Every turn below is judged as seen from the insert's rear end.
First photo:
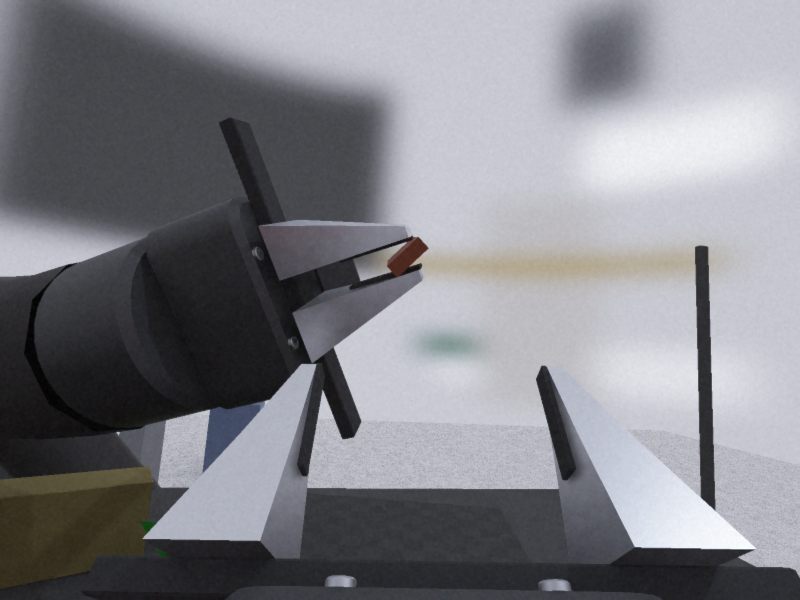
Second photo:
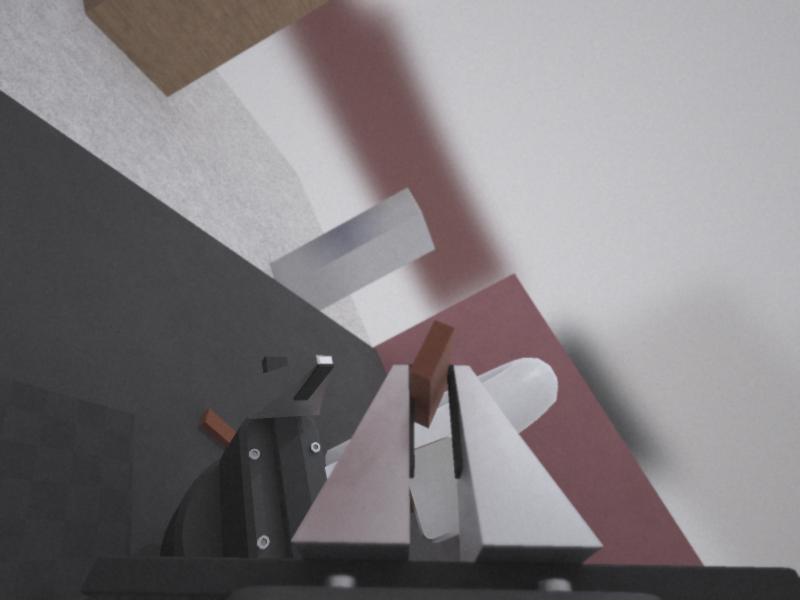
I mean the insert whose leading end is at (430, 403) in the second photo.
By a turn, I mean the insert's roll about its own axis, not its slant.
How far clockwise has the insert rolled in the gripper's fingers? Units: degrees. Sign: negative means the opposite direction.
25
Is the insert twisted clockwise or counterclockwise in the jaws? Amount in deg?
25° clockwise
